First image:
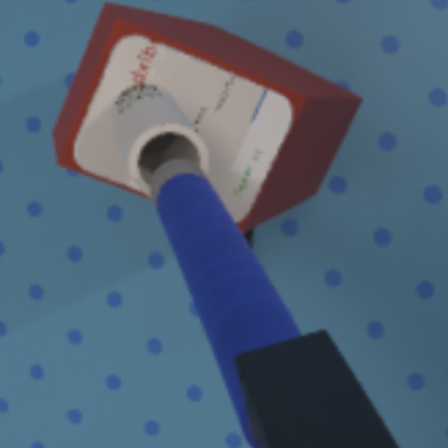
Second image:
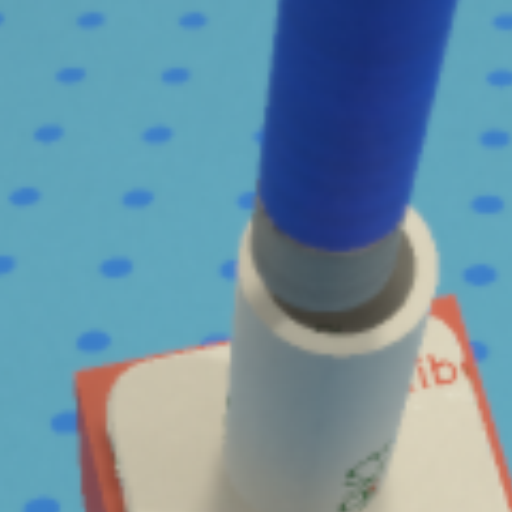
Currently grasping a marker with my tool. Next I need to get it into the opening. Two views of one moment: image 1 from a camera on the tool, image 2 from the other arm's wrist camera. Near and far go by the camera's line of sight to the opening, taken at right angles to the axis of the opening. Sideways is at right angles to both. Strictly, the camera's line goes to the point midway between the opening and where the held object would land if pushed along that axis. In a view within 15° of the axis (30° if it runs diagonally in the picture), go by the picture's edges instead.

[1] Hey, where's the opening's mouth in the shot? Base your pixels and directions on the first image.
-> (169, 162)
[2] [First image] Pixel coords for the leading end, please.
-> (178, 186)
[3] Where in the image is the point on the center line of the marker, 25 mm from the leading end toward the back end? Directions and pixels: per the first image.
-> (195, 219)
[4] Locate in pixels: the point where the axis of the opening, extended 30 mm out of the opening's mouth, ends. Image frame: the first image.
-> (189, 202)
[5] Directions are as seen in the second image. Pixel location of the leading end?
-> (322, 251)
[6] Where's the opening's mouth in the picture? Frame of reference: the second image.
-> (338, 263)
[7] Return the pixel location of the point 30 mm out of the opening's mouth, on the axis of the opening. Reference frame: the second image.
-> (364, 107)
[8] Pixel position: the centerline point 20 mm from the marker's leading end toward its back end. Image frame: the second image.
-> (341, 142)
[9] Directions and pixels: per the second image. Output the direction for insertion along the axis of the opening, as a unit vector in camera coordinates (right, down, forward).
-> [-0.03, 0.43, 0.90]
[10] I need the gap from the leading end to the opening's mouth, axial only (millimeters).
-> 8
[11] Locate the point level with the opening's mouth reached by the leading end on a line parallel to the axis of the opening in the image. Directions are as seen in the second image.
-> (316, 289)
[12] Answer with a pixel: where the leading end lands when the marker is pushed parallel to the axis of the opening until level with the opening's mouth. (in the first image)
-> (173, 175)
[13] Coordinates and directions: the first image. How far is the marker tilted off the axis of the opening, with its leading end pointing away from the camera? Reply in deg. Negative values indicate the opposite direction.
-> +1
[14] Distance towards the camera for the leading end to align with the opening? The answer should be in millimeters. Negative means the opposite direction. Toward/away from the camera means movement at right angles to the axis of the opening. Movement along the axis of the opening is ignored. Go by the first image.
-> +3
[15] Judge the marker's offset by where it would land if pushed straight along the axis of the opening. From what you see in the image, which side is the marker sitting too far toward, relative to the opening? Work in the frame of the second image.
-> The left
